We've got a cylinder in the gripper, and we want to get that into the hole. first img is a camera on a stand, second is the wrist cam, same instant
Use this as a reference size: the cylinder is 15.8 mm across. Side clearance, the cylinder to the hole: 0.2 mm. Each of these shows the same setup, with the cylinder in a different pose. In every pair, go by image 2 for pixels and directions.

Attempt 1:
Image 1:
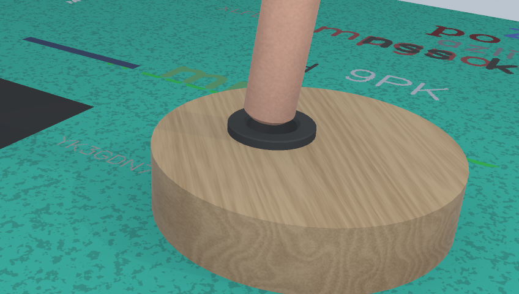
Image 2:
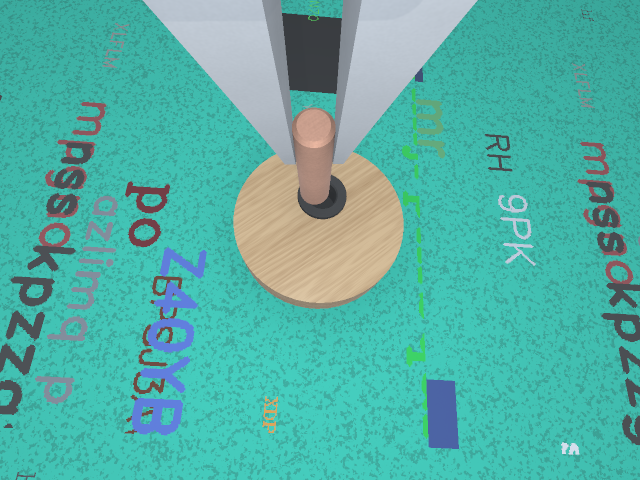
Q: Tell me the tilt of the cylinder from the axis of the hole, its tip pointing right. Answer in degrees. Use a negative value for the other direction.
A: 2
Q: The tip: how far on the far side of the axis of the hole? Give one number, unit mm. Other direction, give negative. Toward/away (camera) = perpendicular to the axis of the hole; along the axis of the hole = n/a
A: -1.0
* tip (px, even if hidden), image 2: [314, 191]
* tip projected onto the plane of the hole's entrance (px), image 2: [314, 195]
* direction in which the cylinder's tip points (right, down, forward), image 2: [-0.01, 0.19, 0.98]

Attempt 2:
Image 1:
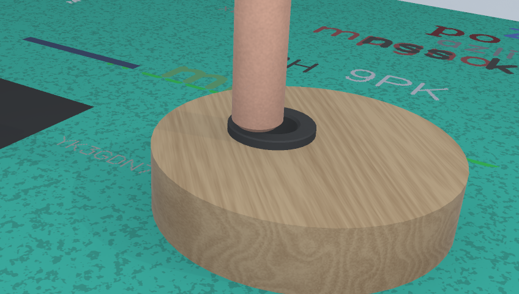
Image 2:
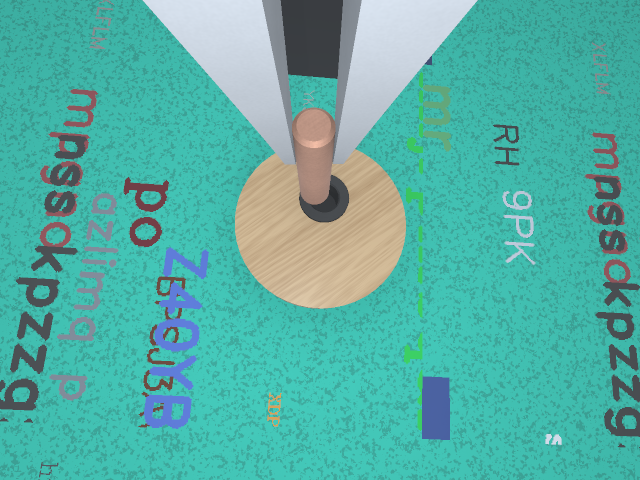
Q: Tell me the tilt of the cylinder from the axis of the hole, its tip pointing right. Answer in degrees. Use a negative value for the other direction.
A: 3
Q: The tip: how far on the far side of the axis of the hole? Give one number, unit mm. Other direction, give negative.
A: 1.6
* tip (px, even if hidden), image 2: [314, 191]
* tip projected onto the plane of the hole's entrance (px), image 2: [314, 192]
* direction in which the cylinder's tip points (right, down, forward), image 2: [-0.01, 0.19, 0.98]
